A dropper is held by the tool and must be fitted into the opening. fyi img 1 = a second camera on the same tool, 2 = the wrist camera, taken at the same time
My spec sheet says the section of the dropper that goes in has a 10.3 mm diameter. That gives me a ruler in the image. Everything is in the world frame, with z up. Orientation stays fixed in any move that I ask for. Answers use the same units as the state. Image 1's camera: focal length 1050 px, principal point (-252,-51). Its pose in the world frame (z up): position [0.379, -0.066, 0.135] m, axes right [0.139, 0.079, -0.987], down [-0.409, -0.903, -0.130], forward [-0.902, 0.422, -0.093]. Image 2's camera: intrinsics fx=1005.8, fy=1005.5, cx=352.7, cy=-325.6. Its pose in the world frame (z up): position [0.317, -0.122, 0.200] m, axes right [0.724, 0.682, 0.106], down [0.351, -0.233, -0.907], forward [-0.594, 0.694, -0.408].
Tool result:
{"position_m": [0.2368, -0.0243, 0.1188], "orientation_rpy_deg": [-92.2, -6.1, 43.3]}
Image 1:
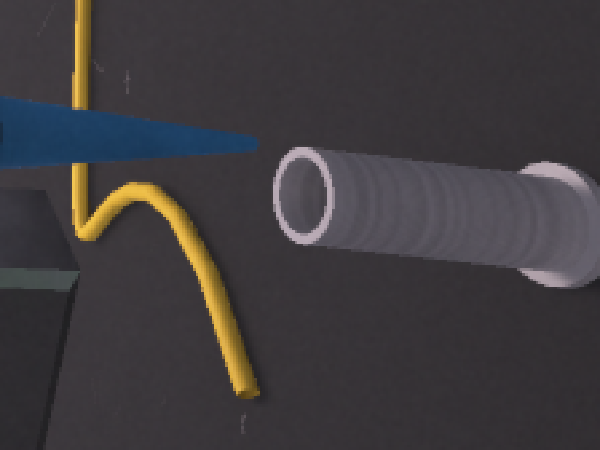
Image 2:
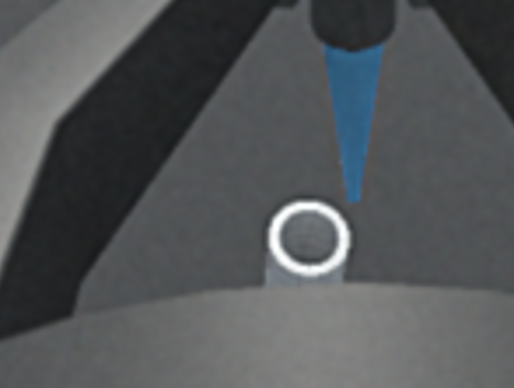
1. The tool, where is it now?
[0.2368, -0.0243, 0.1188]
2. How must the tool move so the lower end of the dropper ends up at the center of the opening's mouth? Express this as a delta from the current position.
[-0.0041, -0.0054, -0.0089]
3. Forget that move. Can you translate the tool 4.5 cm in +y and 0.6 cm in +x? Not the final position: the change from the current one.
[0.0060, 0.0450, 0.0000]
